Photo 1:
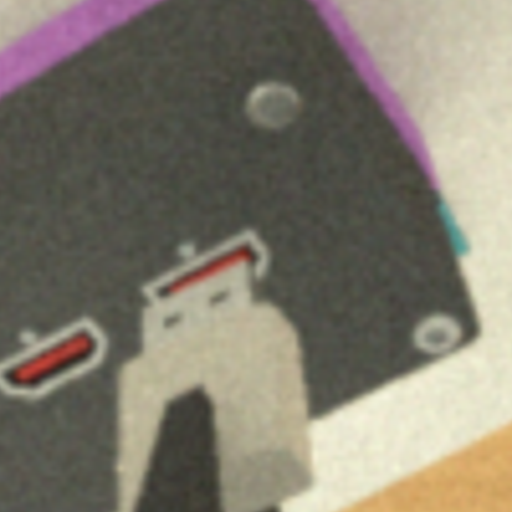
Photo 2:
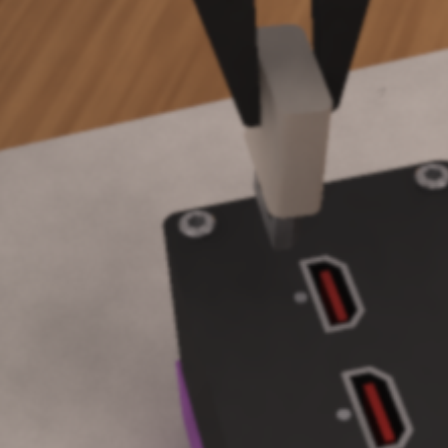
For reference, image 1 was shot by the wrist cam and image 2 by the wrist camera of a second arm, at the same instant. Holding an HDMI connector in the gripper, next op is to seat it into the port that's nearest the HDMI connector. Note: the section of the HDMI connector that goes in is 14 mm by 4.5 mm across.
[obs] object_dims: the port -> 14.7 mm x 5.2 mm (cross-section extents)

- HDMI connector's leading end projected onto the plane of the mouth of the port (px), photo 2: (281, 286)
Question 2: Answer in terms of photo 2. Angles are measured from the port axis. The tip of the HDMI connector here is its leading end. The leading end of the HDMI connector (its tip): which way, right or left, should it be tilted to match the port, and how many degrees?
Right, 6°
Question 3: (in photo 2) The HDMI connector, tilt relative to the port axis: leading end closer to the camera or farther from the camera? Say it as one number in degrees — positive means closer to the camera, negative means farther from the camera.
-1
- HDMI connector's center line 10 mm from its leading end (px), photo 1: (208, 359)
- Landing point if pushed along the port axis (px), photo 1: (201, 224)
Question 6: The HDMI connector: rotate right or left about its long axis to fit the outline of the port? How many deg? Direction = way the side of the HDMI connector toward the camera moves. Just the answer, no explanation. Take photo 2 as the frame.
Right, 1 deg
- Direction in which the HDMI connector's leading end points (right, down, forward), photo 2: [-0.05, 0.65, 0.76]
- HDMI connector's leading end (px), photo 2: (277, 218)
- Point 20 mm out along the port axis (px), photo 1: (215, 383)
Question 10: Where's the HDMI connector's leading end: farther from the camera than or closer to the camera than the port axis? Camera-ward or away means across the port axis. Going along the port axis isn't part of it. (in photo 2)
Farther
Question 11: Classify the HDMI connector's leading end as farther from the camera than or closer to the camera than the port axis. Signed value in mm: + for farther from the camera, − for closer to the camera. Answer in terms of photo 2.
+2
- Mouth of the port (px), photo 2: (333, 291)
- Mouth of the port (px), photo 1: (210, 278)
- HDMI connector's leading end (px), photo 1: (204, 295)
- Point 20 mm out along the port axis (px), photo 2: (332, 196)
